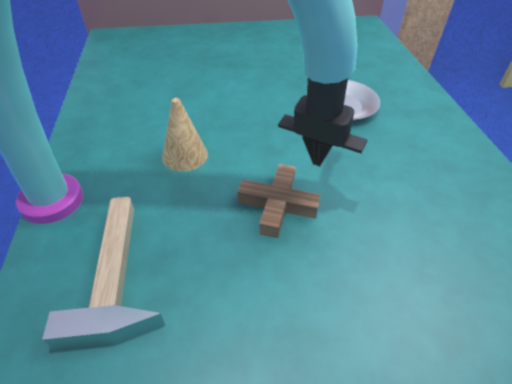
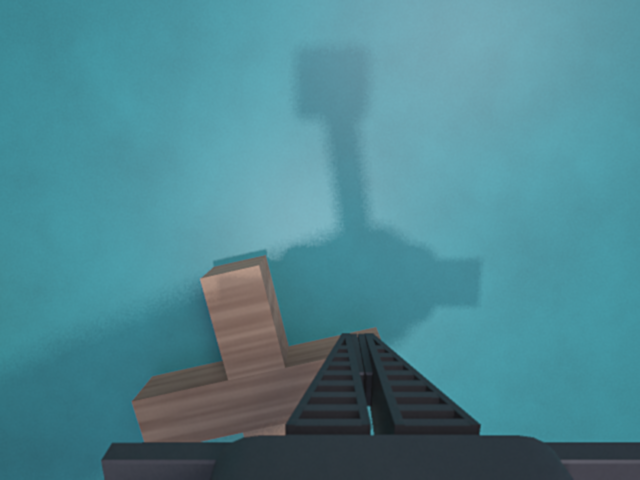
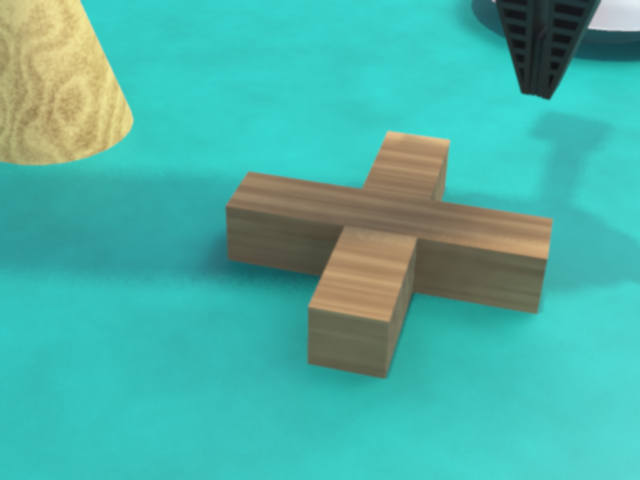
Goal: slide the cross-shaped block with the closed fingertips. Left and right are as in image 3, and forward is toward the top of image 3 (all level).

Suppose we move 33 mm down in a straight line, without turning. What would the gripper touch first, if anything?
Nothing
